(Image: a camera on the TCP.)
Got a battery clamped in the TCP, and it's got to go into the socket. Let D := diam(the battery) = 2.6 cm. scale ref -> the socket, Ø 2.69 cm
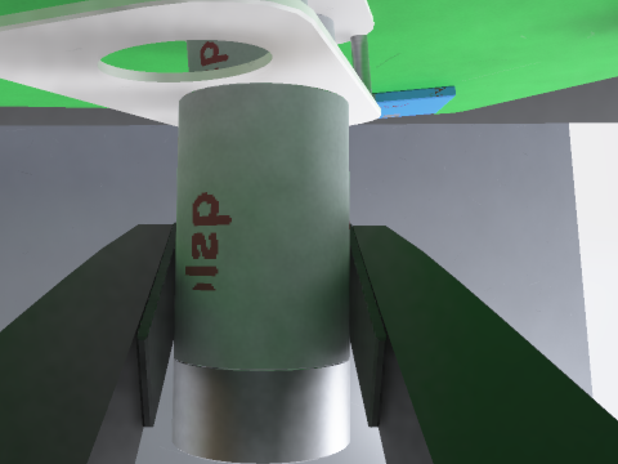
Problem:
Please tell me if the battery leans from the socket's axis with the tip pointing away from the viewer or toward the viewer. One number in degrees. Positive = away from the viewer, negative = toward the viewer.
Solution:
+4
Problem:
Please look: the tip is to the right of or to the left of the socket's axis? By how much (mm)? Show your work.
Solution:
Tip at (264, 104), socket at (186, 63)
Gap along the axis ≈ 7.3 mm
Pushed straight in, it lands at (260, 56)
Its miss has a component of 74.1 px to the right
Scale that way ≈ 6.48 px/mm
Offset = 74.1 / 6.48 = 11.4 mm
=> 11.4 mm right
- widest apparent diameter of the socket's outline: 174 px
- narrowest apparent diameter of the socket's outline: 42 px
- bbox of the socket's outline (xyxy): [98, 40, 271, 82]
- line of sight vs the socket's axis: 77 degrees
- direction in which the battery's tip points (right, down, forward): [0.01, -1.00, 0.09]
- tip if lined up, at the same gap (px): (190, 110)
